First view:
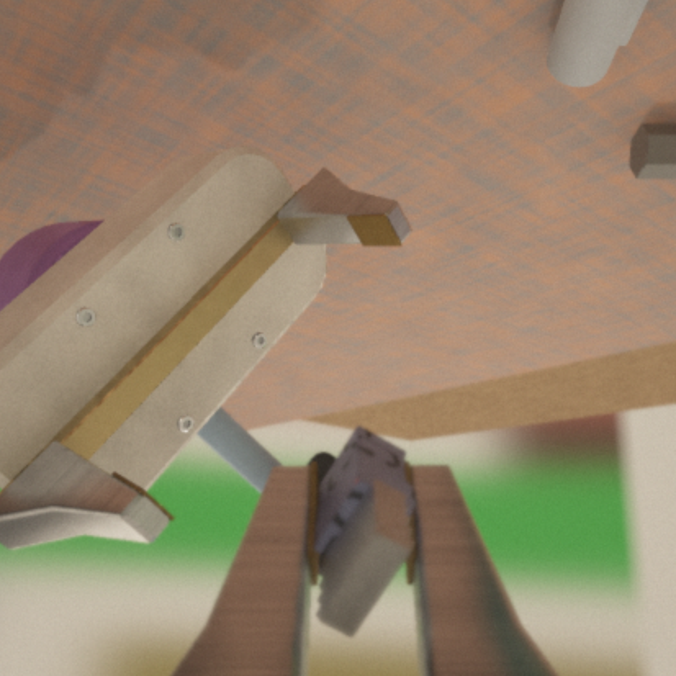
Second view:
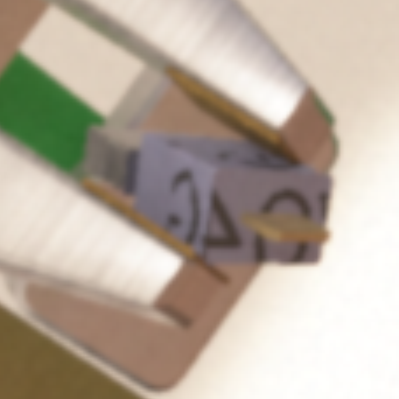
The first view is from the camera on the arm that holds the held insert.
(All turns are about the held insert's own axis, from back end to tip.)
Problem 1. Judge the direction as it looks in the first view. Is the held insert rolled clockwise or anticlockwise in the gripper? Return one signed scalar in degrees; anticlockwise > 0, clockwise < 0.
-31
